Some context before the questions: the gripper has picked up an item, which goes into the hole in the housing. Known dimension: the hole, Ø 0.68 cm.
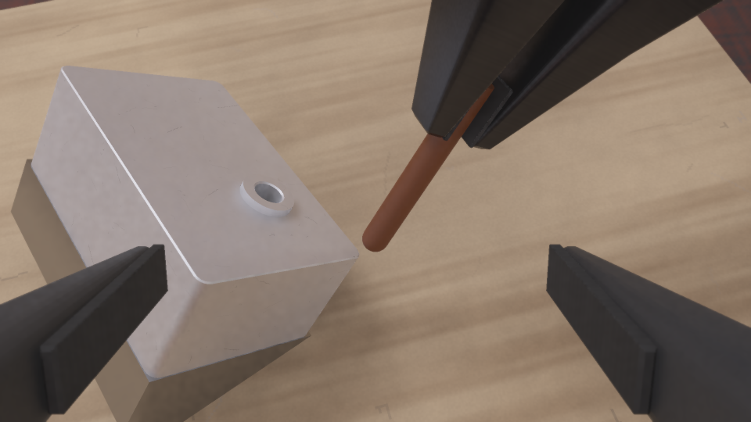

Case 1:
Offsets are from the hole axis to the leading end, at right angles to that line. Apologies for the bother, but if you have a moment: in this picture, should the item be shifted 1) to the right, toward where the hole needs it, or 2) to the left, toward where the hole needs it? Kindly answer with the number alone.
2
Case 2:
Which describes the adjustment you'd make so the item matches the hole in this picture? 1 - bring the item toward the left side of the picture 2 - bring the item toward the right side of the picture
1
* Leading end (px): (369, 248)
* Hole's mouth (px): (269, 192)
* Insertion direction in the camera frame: [-0.49, 0.74, 0.47]
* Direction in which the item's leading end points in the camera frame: [-0.48, 0.74, 0.48]
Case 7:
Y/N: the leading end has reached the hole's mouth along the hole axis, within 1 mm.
Yes
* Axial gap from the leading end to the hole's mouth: 0.2 mm
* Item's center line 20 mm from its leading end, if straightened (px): (413, 183)
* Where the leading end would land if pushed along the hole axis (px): (368, 248)
